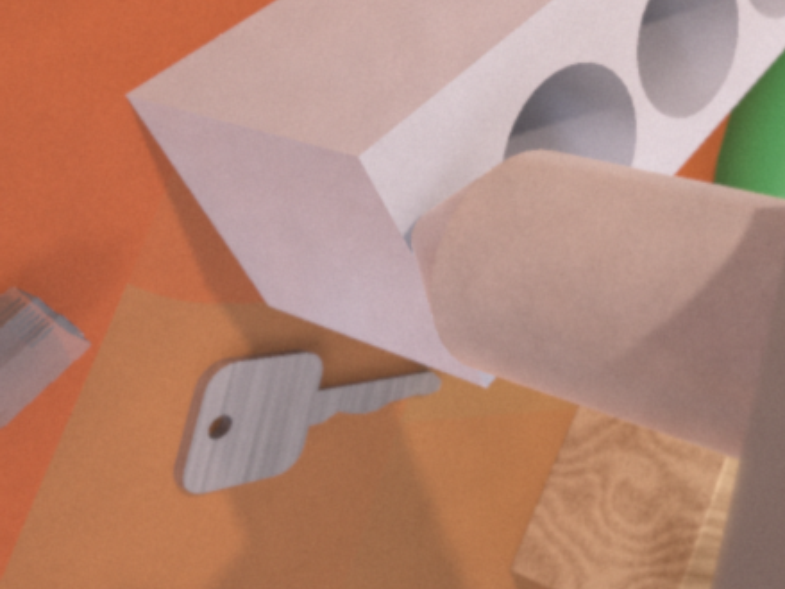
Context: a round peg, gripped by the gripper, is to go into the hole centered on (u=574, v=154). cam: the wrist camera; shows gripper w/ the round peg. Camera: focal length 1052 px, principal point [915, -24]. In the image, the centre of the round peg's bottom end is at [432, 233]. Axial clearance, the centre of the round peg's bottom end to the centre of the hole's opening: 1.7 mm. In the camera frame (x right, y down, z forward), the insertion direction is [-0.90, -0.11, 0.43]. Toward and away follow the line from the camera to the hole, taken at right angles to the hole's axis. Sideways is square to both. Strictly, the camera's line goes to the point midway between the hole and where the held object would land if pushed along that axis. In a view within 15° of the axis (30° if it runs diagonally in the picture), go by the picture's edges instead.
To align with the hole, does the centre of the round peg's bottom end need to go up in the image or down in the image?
up
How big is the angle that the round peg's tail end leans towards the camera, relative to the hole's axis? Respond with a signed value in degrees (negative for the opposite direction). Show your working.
Tip at [432, 233]
50 mm back along its center line: [719, 311]
If it were straight, that would be at [720, 319]
The difference has a component of 3.0 px closer to the camera
At about 4.38 px/mm, that's 3.0 / 4.38 = 0.7 mm
Its tail end leans asin(0.7 / 50) = 1° that way, so its tip points farther from the camera
Answer: +1
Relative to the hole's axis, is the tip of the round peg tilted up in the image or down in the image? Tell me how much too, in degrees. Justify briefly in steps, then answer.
Tip at [432, 233]
50 mm back along its center line: [719, 311]
If it were straight, that would be at [720, 319]
The difference has a component of 7.9 px up in the image
At about 8.75 px/mm, that's 7.9 / 8.75 = 0.9 mm
Its tail end leans asin(0.9 / 50) = 1° that way, so its tip points down in the image
Answer: down, 1°
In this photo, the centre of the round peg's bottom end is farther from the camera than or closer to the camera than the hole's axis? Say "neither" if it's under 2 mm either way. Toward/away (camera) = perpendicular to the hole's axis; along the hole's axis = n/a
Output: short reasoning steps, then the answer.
Tip at [432, 233], hole at [574, 154]
Gap along the axis ≈ 1.7 mm
Pushed straight in, it lands at [423, 230]
Its miss has a component of 115.5 px closer to the camera
Scale that way ≈ 4.68 px/mm
Offset = 115.5 / 4.68 = 24.7 mm
Answer: closer
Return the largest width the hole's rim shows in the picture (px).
191 px
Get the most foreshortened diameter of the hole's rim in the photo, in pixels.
126 px
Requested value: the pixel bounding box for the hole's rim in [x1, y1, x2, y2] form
[501, 62, 636, 247]
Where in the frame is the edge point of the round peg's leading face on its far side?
[450, 237]
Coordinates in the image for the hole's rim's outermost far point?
[629, 172]
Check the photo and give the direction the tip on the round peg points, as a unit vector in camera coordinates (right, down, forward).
[-0.90, -0.08, 0.43]
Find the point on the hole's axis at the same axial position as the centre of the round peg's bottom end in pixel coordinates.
[582, 156]
